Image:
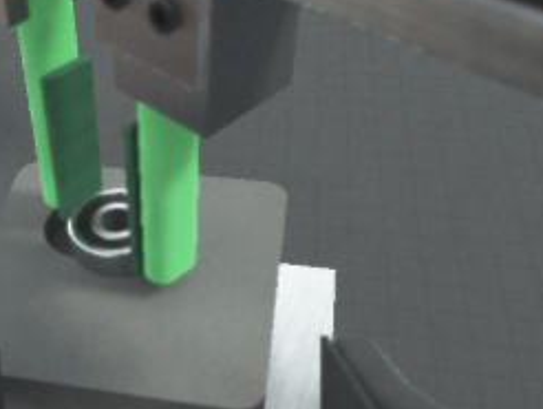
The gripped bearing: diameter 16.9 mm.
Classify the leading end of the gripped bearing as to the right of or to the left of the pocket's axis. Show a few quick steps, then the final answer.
Leading end at (118, 242), pocket at (90, 225)
Gap along the axis ≈ 0.4 mm
Pushed straight in, it lands at (119, 244)
Its miss has a component of 26.6 px right
Scale that way ≈ 5.55 px/mm
Offset = 26.6 / 5.55 = 4.8 mm
Answer: right
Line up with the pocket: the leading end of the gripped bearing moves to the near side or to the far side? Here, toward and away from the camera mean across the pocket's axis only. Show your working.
Leading end at (118, 242), pocket at (90, 225)
Gap along the axis ≈ 0.4 mm
Pushed straight in, it lands at (119, 244)
Its miss has a component of 21.6 px to the near side
Scale that way ≈ 3.73 px/mm
Offset = 21.6 / 3.73 = 5.8 mm
Answer: far side
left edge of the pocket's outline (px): (43, 230)
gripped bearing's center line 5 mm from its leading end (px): (117, 222)
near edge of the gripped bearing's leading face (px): (123, 277)
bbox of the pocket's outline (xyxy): [43, 195, 136, 258]
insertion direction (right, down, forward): [0.06, 0.73, 0.68]
